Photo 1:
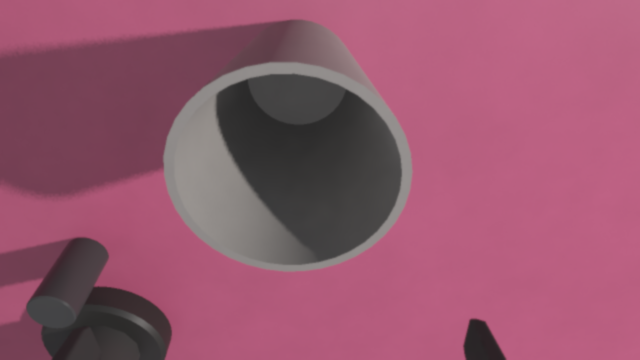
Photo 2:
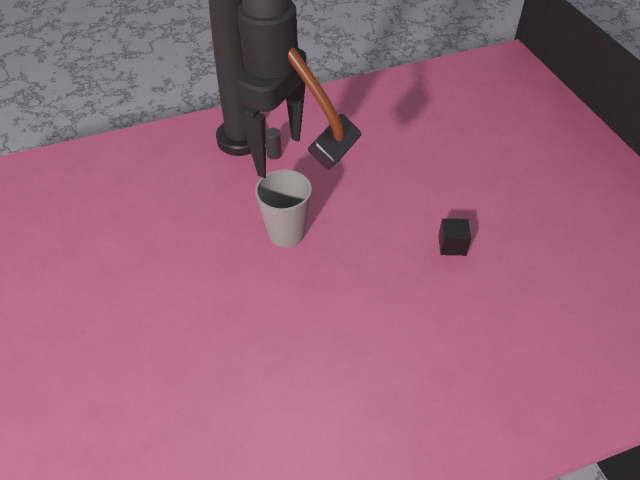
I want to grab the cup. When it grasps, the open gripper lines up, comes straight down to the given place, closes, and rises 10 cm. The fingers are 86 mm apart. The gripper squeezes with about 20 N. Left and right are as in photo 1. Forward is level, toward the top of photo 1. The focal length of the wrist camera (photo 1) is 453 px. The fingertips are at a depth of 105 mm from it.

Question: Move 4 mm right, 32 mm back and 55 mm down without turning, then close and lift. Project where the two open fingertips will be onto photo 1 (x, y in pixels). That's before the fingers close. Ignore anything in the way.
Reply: (190, 272) and (421, 267)

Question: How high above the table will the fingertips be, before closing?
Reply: 111 mm

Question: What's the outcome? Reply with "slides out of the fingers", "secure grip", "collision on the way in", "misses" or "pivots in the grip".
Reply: misses
